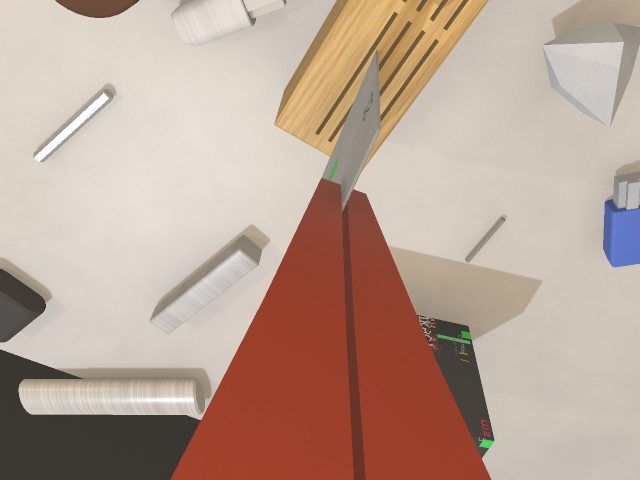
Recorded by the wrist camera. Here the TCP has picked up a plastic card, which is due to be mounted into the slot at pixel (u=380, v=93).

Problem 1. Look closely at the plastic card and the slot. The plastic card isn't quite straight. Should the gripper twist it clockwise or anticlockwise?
clockwise

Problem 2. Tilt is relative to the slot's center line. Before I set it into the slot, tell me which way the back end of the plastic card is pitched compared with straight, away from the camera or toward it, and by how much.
Toward the camera by 5°

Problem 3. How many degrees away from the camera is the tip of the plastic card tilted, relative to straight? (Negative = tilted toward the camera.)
5°

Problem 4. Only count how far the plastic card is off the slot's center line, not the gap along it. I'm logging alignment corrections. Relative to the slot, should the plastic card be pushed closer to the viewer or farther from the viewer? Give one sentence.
It should be pushed closer to the viewer.

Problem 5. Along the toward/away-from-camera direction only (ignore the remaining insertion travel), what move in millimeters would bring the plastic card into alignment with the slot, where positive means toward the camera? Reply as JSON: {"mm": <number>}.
{"mm": 8}

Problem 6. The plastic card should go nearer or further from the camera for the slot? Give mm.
Nearer, 8 mm.

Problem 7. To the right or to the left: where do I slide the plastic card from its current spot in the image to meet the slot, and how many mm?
To the right, 12 mm
